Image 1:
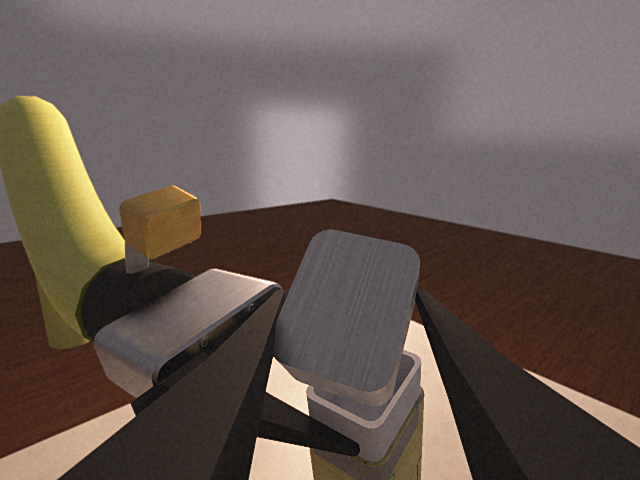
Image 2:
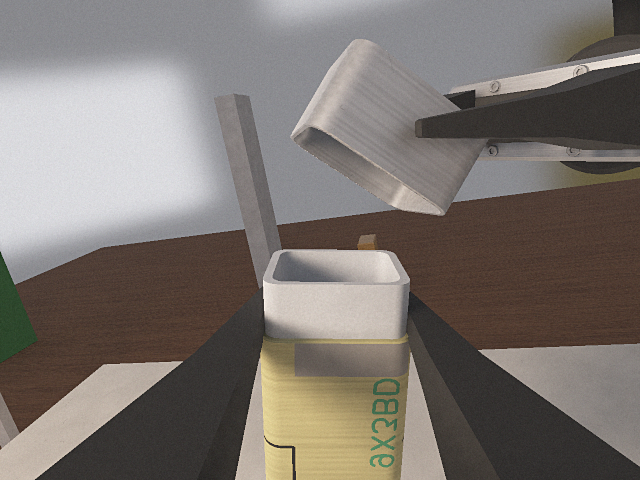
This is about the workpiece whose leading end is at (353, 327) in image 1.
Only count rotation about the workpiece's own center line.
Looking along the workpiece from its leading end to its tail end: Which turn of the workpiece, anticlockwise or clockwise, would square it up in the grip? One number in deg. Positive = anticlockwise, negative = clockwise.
-19
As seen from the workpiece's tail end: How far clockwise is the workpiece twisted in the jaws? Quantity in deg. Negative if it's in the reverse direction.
19
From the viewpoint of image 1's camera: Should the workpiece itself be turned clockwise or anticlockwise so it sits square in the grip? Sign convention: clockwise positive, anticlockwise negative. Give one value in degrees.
-19
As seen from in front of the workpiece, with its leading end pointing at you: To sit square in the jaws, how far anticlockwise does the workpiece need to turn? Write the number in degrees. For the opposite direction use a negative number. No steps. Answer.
-19
